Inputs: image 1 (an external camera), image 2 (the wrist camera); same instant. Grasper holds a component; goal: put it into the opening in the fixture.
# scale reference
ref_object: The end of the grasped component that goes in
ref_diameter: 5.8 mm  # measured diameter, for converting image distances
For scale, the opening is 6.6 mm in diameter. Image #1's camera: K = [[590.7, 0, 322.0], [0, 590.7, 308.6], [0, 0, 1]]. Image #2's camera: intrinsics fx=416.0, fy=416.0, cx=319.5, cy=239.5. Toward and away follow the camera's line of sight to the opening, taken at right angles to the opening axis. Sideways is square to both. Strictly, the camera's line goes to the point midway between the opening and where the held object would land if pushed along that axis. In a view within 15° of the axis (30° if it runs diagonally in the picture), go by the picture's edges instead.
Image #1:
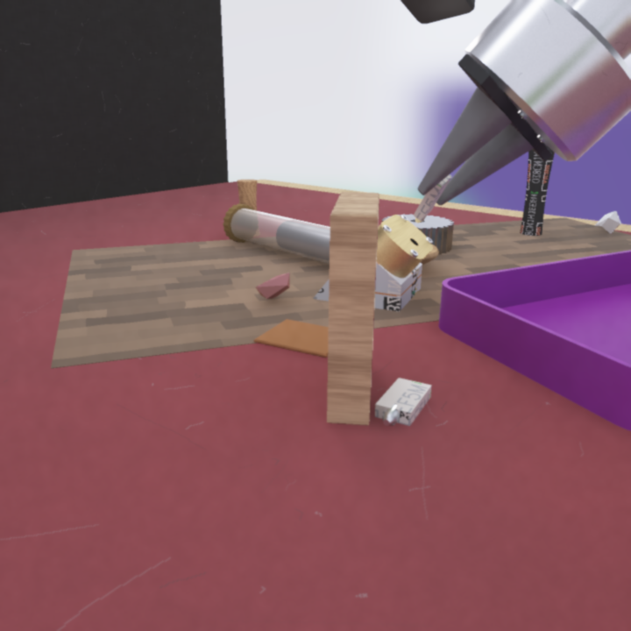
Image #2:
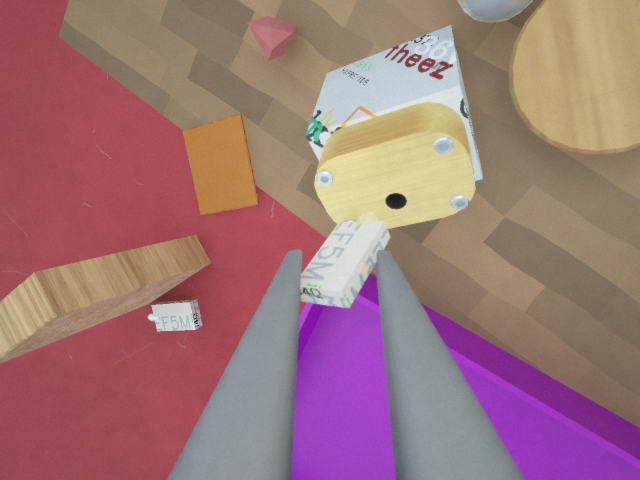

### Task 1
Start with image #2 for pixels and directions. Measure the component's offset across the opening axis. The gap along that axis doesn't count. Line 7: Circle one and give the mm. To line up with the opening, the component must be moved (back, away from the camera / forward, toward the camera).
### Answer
Back, away from the camera, 4 mm

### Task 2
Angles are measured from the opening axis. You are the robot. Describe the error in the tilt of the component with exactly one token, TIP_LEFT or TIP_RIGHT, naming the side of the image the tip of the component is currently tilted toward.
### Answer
TIP_RIGHT

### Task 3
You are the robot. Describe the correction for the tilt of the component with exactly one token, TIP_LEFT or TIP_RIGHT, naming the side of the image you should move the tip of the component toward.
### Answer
TIP_LEFT
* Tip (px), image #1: x=417, y=221
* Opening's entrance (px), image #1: x=414, y=242
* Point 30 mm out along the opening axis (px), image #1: x=447, y=204
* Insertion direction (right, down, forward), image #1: [-0.56, 0.67, 0.49]
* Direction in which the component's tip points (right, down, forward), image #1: [-0.32, 0.63, 0.71]
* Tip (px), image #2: x=373, y=215
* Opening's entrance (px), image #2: x=396, y=201
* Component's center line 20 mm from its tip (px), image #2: x=342, y=262
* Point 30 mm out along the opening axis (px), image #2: x=391, y=276
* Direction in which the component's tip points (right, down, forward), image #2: [0.48, -0.64, 0.60]
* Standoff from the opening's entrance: 12 mm
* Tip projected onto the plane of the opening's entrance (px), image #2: x=376, y=189
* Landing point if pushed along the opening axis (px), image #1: x=404, y=236
